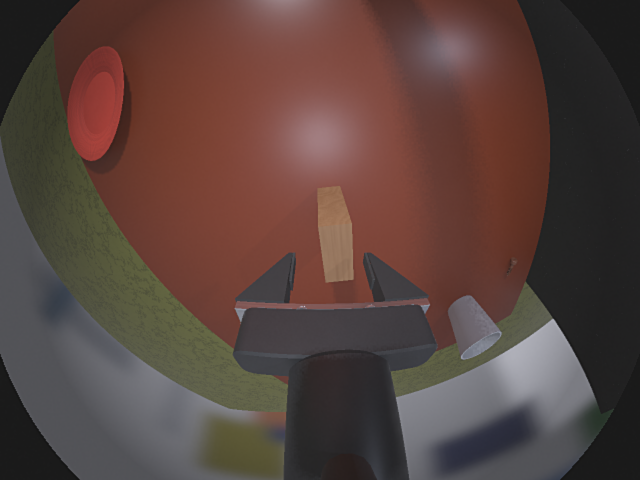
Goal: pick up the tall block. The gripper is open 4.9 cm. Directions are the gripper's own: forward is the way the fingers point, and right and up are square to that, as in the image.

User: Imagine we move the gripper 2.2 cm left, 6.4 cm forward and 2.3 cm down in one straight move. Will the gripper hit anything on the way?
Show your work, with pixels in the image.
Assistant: Path of the gripper's tip: [329, 257] to [304, 237]
Height above the table: 9.3 cm to 3.0 cm
After 1.8 cm, a finger hits the tall block at [352, 260].
Answer: Yes.

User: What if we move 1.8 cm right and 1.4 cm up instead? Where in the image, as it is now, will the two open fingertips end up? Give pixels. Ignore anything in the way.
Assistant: [320, 240] and [390, 240]

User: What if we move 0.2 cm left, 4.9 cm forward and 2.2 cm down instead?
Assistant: [298, 244] and [349, 244]

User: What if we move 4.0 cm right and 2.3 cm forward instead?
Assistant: [347, 240] and [403, 240]

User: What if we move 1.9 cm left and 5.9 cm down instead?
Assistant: [278, 308] and [333, 309]

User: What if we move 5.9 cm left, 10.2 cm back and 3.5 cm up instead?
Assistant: [116, 345] and [227, 380]

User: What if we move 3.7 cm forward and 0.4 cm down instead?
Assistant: [299, 234] and [355, 235]

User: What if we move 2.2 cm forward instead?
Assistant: [297, 240] and [358, 240]

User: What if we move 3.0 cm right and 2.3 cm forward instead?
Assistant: [335, 239] and [392, 239]
